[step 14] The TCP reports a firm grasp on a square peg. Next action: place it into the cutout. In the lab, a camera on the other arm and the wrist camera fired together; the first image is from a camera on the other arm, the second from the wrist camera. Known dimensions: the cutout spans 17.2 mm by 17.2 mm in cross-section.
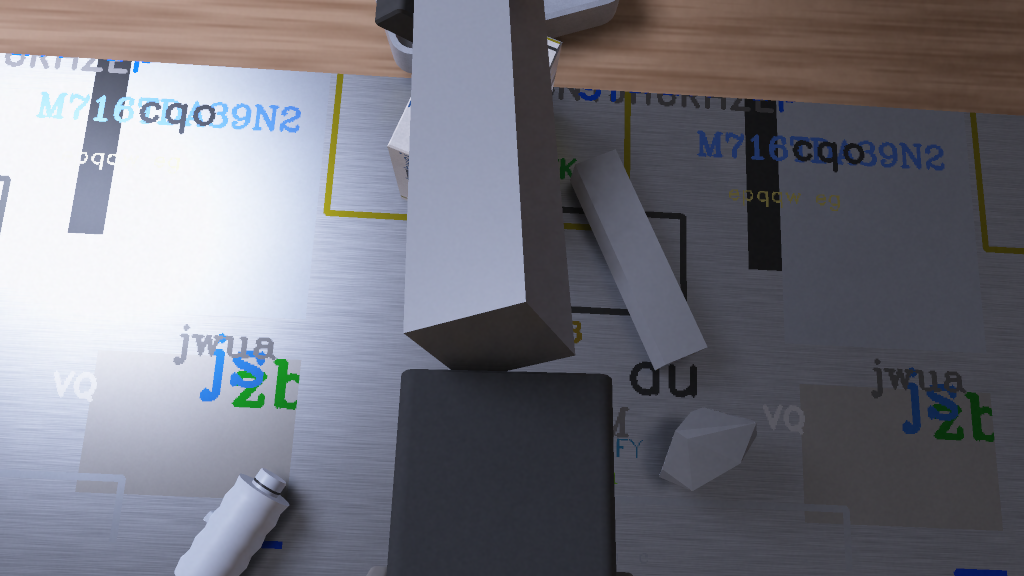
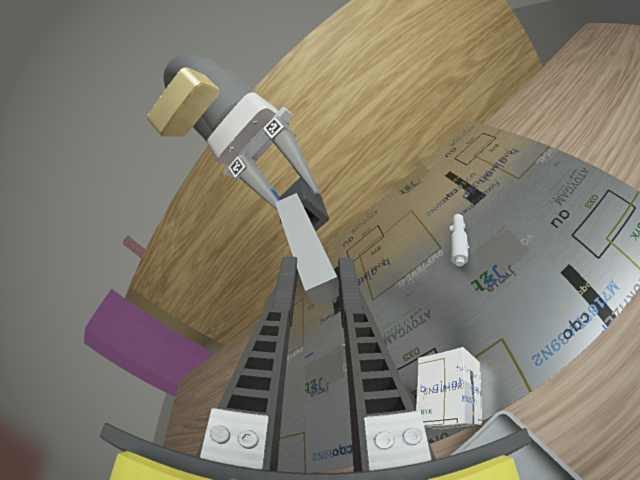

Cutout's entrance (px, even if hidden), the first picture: (506, 394)
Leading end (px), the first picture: (492, 344)
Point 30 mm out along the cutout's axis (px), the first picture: (510, 215)
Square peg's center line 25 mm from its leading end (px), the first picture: (487, 191)
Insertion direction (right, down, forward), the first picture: [-0.02, 0.94, -0.35]
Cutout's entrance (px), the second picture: (304, 220)
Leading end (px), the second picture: (289, 206)
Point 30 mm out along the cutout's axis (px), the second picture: (309, 243)
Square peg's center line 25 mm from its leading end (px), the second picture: (298, 226)
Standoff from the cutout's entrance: 0.24 cm
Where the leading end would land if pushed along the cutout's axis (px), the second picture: (289, 205)
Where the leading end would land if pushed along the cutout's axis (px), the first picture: (491, 362)
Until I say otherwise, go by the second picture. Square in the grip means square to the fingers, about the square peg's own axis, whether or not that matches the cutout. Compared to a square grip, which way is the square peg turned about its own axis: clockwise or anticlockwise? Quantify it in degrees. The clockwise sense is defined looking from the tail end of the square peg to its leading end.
17.6° anticlockwise
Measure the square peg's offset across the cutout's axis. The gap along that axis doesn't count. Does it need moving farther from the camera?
Yes.
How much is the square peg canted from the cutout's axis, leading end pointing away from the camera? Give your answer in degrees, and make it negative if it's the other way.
-5.7
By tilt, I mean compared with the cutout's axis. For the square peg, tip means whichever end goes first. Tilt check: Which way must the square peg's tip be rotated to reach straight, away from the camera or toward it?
The tip must be rotated 5.7° away from the camera.
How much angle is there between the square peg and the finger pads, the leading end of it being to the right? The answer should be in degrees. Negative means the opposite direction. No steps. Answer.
-18.1
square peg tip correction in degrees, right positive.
8.7
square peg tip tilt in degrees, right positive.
-8.7
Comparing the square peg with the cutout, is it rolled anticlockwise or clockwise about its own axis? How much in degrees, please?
25.0° clockwise
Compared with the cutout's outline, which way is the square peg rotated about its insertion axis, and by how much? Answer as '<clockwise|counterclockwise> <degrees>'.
clockwise 25.0
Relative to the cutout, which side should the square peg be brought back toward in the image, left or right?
Right
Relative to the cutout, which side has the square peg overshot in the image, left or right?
Left
